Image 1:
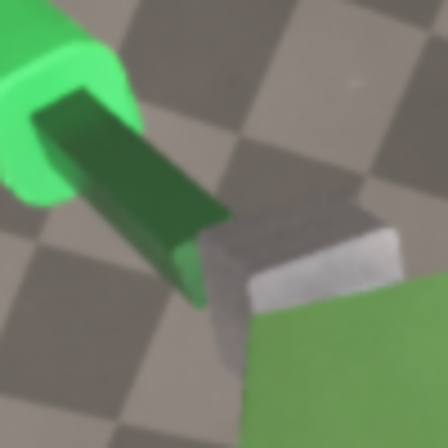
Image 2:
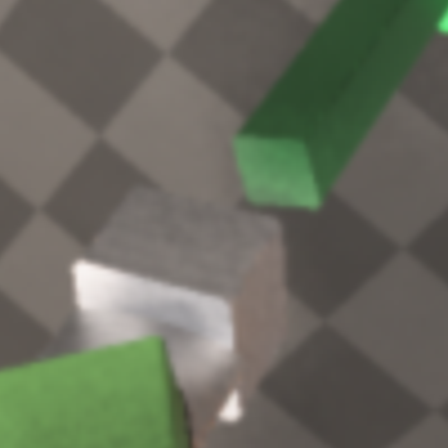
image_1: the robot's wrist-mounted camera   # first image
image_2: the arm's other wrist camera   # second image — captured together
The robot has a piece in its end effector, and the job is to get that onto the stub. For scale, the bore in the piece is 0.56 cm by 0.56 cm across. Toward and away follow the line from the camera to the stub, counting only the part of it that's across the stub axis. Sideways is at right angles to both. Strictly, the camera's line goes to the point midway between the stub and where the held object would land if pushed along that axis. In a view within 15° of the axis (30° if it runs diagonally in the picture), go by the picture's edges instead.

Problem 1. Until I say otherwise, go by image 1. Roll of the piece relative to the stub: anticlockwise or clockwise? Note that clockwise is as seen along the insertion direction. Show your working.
Across its leading end, its midline runs from [206, 300] to [346, 249]
Matched to the stub, that would run from [210, 313] to [342, 237]
So it's rolled about 11° clockwise
So: Clockwise

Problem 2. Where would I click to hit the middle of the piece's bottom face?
[277, 275]

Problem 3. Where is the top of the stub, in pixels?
[216, 263]

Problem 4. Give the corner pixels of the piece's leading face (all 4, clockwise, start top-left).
[192, 230], [335, 180], [357, 316], [219, 368]

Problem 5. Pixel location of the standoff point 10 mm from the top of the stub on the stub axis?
[283, 322]

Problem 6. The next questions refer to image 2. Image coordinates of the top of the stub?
[275, 172]

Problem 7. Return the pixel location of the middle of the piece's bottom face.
[212, 260]

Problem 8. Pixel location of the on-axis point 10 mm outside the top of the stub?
[209, 263]

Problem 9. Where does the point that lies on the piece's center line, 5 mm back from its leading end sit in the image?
[178, 310]

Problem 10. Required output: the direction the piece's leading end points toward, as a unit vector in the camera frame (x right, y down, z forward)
[0.42, -0.48, 0.77]

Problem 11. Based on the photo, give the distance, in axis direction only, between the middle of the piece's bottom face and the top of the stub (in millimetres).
7.5 mm

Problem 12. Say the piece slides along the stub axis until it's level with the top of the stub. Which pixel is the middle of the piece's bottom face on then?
[260, 192]

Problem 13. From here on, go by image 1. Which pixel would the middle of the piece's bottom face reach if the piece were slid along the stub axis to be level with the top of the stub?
[226, 231]
